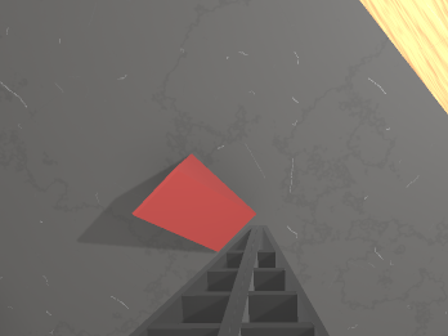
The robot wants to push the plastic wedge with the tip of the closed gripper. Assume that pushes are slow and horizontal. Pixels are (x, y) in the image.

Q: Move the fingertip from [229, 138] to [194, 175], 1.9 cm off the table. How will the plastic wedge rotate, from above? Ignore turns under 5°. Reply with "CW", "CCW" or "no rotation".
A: CCW
